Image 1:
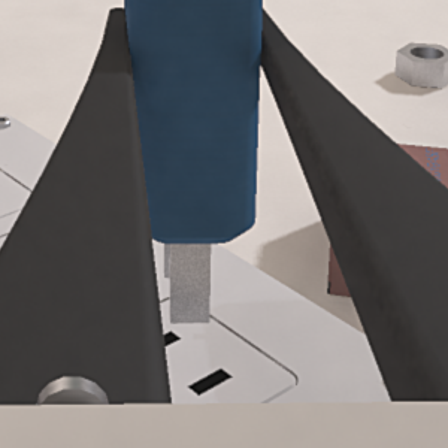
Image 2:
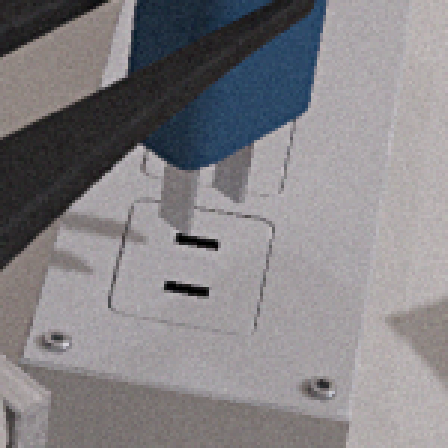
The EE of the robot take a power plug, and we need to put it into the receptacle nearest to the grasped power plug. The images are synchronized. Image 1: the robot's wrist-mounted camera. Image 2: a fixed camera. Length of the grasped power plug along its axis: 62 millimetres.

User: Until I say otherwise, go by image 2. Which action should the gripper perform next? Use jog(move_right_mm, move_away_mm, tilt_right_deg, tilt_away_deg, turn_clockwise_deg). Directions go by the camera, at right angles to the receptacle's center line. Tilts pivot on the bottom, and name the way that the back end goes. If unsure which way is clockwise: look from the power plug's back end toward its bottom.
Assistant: jog(-0.3, -0.1, 0, 0, -37)
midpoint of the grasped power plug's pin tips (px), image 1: (185, 298)
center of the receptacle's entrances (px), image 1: (184, 361)
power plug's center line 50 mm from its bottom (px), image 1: (188, 16)
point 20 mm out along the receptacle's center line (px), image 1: (185, 259)
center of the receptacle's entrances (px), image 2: (192, 265)
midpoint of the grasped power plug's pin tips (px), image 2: (201, 210)
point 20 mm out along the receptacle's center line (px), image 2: (205, 175)
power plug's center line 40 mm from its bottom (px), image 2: (229, 17)
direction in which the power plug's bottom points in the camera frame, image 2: [-0.02, 0.73, 0.68]
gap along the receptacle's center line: 12.3 mm
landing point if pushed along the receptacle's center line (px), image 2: (193, 265)
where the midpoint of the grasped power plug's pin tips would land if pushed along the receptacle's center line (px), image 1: (185, 361)
